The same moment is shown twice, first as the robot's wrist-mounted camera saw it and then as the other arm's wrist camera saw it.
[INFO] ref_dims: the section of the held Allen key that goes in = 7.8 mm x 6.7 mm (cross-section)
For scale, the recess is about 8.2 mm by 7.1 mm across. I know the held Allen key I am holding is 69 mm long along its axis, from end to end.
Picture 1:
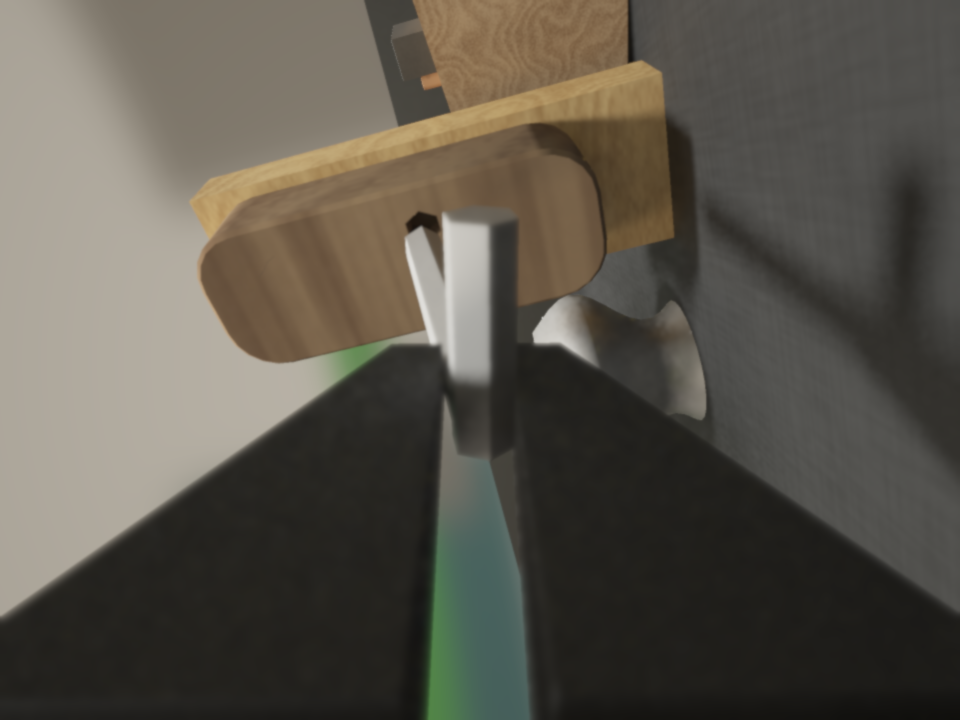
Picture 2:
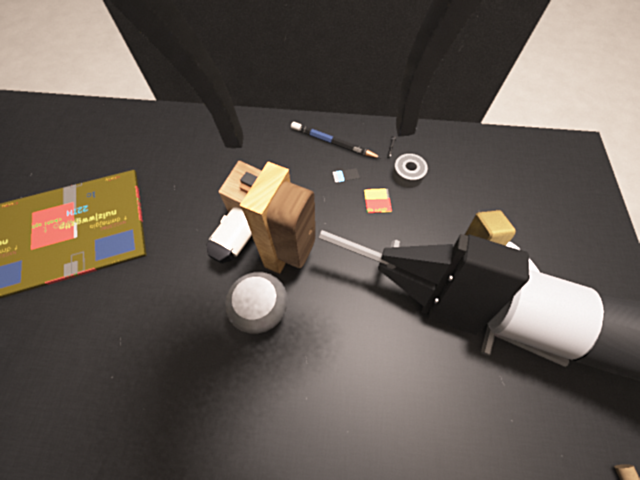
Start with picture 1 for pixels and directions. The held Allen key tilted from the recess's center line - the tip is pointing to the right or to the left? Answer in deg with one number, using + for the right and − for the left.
-7
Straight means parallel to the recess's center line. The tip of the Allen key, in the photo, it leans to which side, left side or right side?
left
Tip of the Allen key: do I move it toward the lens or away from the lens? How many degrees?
Toward the lens, 7°
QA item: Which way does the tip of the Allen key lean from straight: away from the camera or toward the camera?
The tip leans 7° away from the camera.
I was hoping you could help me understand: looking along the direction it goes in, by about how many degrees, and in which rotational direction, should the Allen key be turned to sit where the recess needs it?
14° counterclockwise
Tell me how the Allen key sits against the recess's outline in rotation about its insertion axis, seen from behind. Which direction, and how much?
Clockwise, 14 degrees
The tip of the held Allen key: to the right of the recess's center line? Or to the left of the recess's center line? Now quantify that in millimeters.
0 mm
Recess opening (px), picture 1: (423, 228)
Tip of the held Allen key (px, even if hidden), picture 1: (422, 244)
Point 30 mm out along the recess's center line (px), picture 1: (420, 294)
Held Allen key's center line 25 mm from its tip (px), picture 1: (438, 287)
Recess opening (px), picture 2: (310, 230)
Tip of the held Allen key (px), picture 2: (319, 234)
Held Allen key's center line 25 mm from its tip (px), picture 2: (347, 245)
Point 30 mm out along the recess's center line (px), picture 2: (343, 243)
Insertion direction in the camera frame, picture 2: [-0.91, -0.37, 0.18]
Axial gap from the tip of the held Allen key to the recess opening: 8 mm
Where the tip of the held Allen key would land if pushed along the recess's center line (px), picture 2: (310, 230)
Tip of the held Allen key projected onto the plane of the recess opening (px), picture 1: (423, 228)
